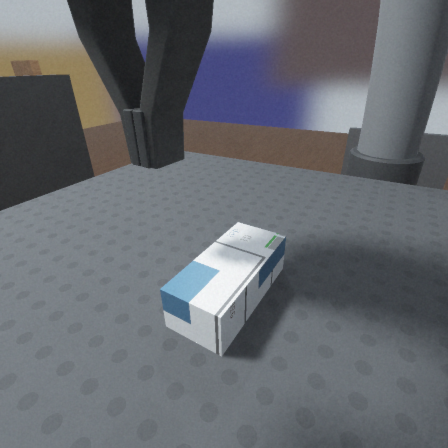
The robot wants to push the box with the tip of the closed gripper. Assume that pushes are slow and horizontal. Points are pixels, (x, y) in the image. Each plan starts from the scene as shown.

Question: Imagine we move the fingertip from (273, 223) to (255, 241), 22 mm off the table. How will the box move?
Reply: It slides along with almost no turn.

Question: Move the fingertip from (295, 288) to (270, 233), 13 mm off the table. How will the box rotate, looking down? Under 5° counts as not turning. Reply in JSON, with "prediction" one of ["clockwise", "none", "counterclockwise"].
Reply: {"prediction": "counterclockwise"}

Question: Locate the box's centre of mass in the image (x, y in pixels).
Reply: (231, 277)

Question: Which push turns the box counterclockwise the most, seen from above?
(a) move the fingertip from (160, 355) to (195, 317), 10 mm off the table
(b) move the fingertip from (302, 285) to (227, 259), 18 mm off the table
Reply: (b)

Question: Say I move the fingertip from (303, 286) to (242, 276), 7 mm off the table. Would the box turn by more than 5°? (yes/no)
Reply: yes

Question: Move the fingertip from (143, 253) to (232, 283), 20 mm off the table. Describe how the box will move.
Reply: It slides, and turns counterclockwise by about 35° (seen from above).

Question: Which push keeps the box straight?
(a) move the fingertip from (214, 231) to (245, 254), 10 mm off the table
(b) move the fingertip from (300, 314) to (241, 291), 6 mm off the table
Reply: (b)

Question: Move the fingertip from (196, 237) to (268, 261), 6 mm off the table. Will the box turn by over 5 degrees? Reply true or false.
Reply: true

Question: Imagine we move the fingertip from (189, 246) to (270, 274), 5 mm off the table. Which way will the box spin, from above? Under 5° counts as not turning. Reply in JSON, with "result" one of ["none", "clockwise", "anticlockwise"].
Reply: {"result": "clockwise"}

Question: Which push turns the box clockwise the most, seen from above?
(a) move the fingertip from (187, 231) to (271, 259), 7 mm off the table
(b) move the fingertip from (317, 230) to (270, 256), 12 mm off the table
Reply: (a)

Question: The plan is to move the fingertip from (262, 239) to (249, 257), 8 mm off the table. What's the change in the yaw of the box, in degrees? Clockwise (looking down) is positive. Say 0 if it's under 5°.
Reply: 0

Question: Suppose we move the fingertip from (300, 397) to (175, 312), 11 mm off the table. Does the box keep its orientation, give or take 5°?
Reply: No

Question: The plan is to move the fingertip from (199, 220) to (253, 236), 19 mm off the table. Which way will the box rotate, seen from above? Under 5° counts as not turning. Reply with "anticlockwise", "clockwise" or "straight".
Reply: clockwise
